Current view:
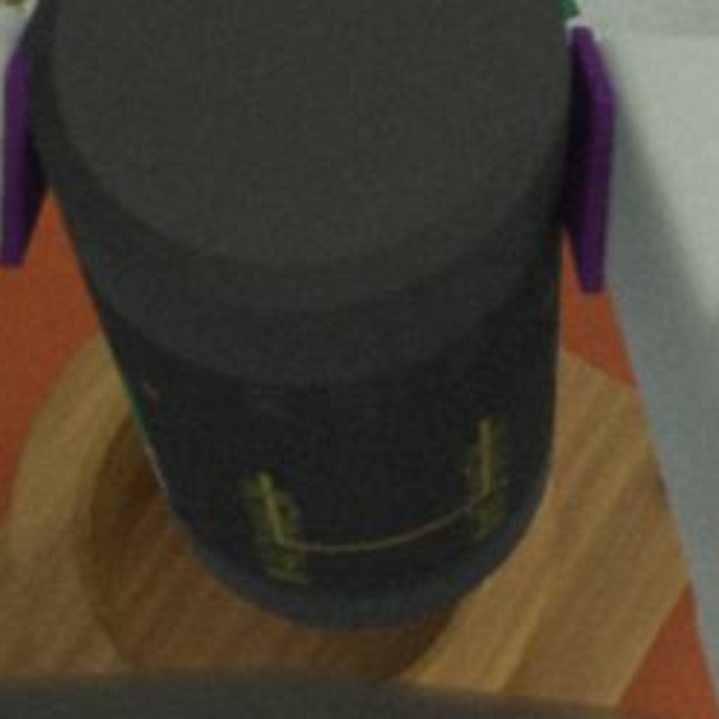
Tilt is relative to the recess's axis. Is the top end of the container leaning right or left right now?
Left

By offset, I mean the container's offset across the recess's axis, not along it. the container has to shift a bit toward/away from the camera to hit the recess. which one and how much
away, 1 mm

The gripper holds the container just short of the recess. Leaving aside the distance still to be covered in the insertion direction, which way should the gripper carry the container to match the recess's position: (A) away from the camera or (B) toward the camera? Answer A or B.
A

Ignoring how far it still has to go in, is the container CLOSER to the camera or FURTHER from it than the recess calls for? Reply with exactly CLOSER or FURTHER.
CLOSER

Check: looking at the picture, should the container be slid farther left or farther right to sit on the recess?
Farther left
